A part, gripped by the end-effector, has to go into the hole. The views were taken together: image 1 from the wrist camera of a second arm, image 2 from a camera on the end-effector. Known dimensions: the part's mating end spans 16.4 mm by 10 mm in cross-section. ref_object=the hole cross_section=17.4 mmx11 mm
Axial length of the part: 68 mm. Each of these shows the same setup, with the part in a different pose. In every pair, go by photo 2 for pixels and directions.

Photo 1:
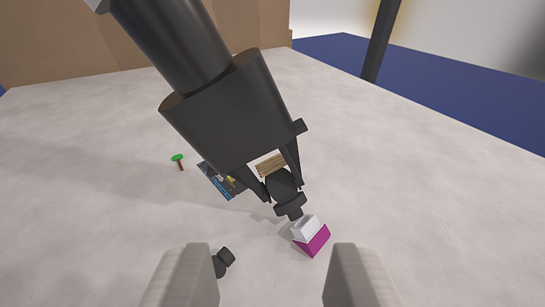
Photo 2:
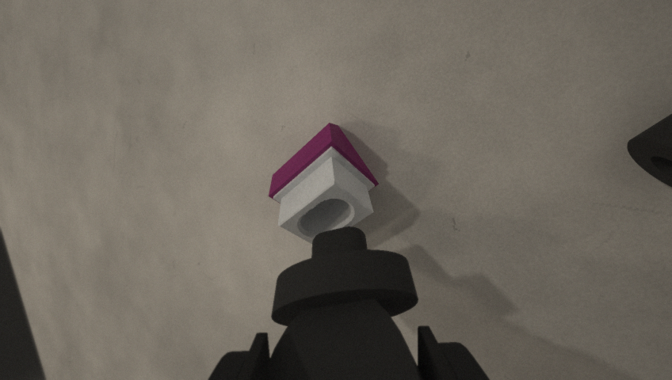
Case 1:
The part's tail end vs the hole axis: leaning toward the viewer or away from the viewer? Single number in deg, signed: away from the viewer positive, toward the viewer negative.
3
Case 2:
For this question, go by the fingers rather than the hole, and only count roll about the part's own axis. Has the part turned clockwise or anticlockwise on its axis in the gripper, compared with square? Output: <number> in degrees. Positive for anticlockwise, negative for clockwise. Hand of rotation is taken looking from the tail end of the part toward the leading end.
17
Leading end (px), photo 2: (338, 238)

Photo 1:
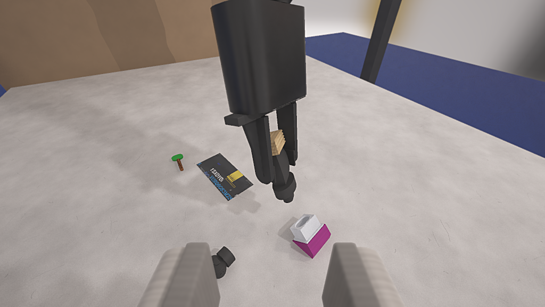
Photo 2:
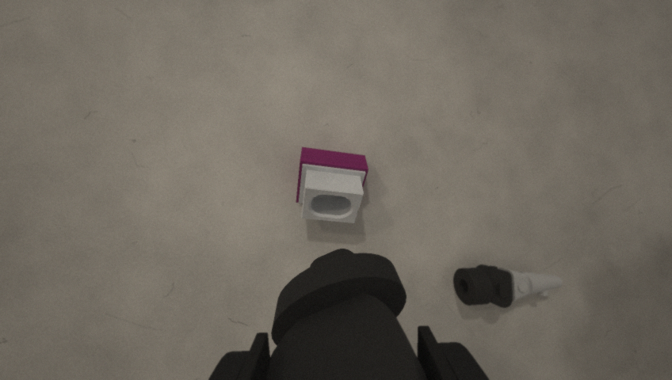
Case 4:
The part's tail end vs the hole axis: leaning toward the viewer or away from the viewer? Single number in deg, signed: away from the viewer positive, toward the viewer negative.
-18
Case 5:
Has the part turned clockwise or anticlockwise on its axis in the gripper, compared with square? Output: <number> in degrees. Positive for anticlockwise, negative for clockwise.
22
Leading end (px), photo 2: (333, 264)
